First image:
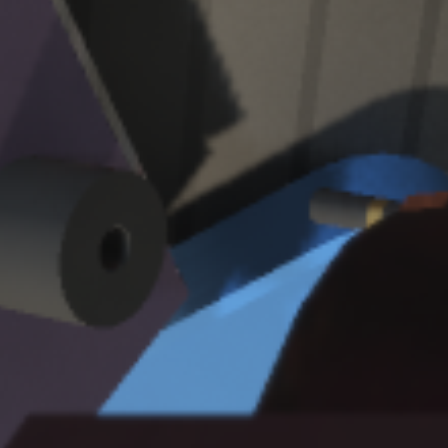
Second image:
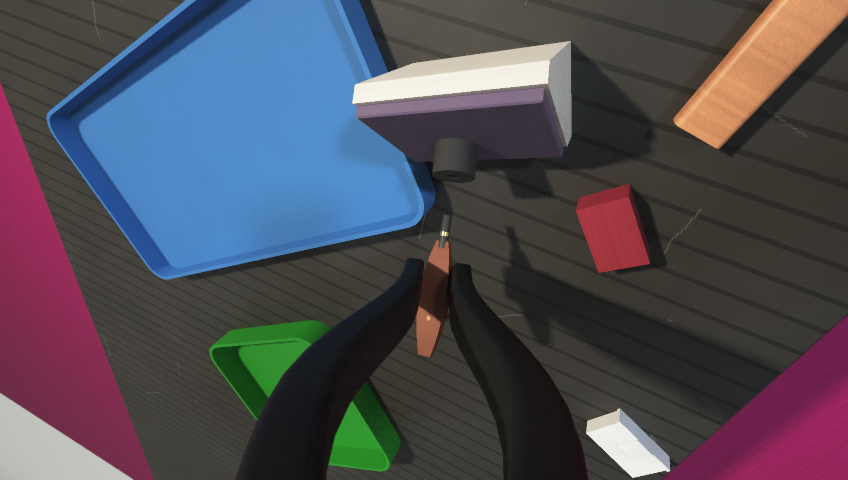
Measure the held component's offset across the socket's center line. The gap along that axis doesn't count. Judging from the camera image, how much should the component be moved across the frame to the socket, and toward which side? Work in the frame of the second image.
1 mm toward the right
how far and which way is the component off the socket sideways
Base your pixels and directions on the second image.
1 mm left
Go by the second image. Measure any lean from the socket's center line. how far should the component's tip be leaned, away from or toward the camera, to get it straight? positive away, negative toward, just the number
+5°
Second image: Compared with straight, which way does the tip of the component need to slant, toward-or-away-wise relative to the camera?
Away from the camera
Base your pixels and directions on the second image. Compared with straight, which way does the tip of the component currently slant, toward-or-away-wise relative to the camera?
Toward the camera
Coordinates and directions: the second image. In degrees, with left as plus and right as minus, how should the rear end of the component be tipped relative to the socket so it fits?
-3°
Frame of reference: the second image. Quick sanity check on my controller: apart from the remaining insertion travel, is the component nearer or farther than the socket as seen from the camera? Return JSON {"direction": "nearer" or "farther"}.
{"direction": "farther"}
